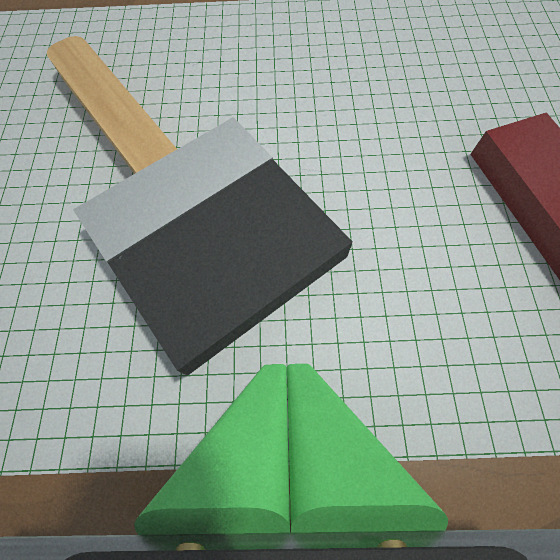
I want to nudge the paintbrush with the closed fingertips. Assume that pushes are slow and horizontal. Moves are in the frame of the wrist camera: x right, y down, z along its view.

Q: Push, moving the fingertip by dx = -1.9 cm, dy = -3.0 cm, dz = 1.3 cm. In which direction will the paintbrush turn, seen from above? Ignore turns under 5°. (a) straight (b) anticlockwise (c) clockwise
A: a

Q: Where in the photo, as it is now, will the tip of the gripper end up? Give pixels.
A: (230, 273)

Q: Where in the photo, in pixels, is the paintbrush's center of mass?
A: (177, 190)

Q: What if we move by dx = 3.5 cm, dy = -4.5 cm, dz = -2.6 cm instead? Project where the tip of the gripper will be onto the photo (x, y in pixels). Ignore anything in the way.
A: (437, 208)

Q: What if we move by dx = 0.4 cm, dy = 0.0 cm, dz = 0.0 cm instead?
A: (300, 370)

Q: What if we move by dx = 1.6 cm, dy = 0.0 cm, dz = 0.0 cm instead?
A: (337, 370)

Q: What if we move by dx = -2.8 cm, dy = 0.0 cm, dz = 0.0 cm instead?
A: (197, 370)
